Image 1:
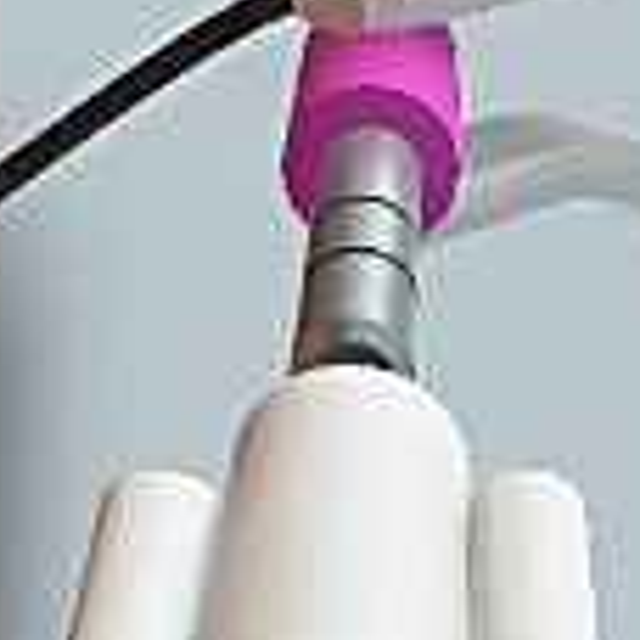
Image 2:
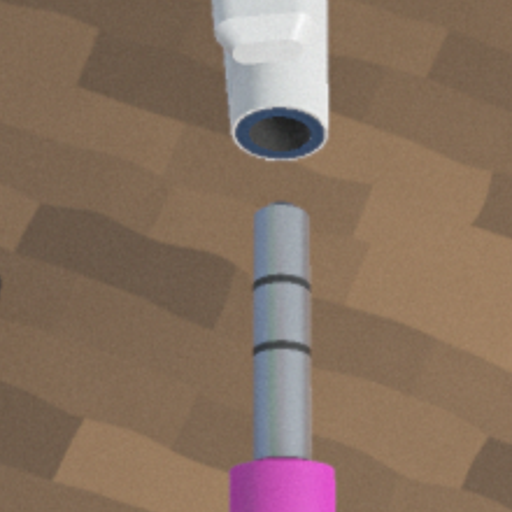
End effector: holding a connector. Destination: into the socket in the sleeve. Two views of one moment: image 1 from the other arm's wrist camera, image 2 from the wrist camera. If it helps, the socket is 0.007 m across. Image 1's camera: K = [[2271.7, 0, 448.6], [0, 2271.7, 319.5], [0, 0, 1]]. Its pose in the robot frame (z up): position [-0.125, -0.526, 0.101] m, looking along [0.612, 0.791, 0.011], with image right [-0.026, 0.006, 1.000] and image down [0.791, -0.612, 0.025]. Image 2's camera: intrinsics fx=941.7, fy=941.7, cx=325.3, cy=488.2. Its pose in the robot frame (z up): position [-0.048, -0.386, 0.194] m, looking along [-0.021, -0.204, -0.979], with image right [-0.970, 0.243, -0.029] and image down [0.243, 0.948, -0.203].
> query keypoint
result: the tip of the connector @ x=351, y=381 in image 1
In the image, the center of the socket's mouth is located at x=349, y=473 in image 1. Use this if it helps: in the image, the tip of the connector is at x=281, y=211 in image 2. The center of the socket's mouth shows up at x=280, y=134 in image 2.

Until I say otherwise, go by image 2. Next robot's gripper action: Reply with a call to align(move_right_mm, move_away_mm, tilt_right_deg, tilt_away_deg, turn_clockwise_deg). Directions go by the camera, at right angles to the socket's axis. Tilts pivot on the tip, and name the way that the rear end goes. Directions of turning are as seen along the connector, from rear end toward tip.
align(-0.1, -0.3, 0, 0, 0)
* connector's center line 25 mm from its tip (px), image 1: x=367, y=199
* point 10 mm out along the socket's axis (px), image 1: x=357, y=378
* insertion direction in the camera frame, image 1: [0.00, 0.41, -0.91]
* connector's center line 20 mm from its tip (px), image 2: x=281, y=381
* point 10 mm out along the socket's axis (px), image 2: x=280, y=214
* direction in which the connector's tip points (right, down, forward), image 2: [-0.01, -0.98, 0.20]
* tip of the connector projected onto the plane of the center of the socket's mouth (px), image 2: x=281, y=135
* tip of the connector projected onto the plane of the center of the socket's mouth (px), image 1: x=343, y=471
